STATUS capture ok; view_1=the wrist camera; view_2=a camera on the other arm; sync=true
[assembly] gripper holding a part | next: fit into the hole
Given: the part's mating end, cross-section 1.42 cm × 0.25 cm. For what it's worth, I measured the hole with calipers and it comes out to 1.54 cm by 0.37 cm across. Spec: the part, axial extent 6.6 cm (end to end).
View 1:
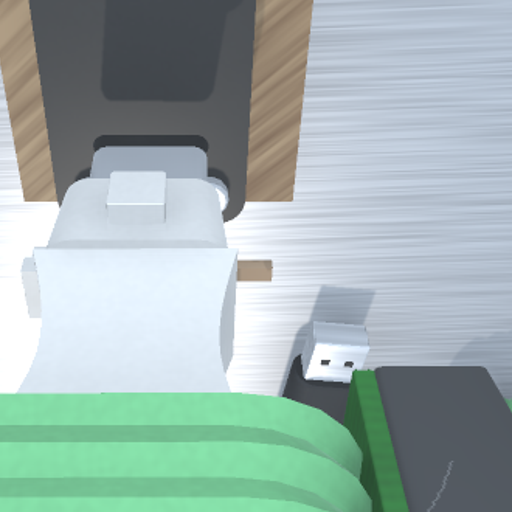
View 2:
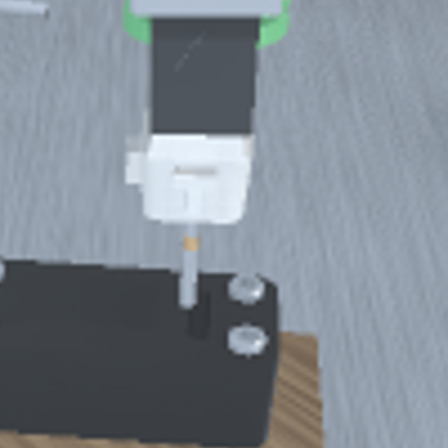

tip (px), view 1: (150, 154)
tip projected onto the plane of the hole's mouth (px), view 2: (184, 311)
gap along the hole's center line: 5.4 mm
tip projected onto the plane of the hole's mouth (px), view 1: (152, 131)
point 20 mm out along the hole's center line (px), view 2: (209, 207)
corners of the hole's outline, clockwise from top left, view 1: (92, 134), (208, 134), (207, 157), (95, 157)
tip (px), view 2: (187, 284)
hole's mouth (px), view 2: (198, 313)
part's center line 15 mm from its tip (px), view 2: (192, 203)
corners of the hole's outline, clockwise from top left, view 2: (188, 288), (210, 289), (209, 340), (186, 338)
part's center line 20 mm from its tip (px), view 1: (142, 257)
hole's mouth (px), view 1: (150, 146)

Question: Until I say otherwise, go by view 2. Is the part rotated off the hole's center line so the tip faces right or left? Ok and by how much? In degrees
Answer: right, 1°

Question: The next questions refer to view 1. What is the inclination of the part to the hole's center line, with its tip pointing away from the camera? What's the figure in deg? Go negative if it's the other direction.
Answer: 1
